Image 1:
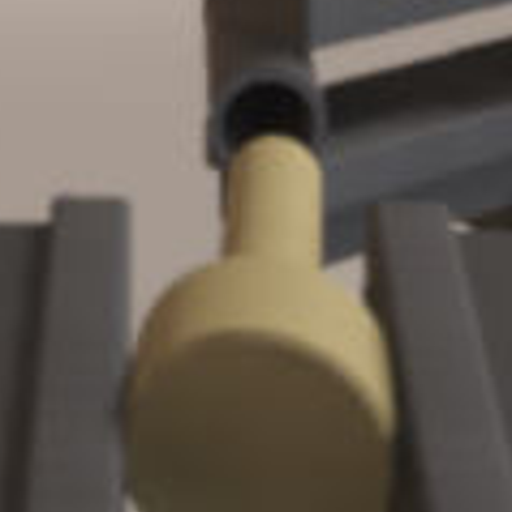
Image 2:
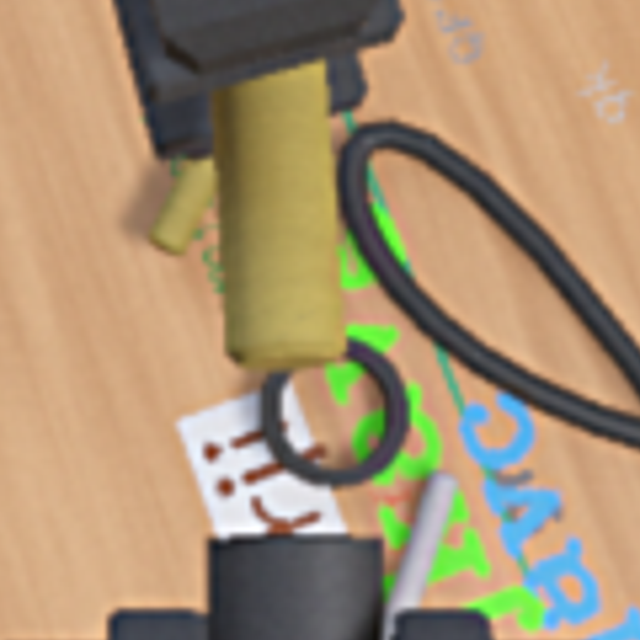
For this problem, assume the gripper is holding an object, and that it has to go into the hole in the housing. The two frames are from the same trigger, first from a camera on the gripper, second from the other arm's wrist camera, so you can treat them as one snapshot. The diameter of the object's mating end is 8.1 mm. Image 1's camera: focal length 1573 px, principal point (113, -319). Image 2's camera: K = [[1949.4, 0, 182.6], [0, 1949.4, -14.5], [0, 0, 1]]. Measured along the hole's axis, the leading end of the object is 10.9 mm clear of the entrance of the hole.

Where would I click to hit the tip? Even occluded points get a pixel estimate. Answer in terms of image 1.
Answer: (275, 175)
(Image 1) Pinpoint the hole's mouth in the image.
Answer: (268, 125)
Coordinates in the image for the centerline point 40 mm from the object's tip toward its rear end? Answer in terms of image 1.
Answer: (254, 458)
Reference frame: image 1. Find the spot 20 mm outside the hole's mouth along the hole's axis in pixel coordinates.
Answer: (282, 216)
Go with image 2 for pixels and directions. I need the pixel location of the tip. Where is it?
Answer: (286, 363)
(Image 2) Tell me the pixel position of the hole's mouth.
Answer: (294, 536)
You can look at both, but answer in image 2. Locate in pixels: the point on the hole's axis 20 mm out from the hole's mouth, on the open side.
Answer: (290, 225)
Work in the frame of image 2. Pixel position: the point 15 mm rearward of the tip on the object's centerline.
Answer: (272, 143)
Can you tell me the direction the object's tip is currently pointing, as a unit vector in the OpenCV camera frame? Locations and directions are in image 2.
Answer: [0.05, 0.94, -0.34]
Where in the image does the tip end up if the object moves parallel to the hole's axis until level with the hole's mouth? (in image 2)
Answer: (289, 536)
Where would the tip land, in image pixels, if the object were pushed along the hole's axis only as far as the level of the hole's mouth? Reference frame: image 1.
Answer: (268, 128)
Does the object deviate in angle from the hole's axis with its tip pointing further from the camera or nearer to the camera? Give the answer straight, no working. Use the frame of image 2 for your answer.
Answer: nearer
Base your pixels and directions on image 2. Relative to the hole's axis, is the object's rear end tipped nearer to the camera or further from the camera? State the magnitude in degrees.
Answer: further, 5°
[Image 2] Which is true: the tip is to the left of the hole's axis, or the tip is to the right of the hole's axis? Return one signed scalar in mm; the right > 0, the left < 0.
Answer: -0.3
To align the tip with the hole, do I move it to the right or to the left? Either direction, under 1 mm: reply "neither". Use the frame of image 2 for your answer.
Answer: neither
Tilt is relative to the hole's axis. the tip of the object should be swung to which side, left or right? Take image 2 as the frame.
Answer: left
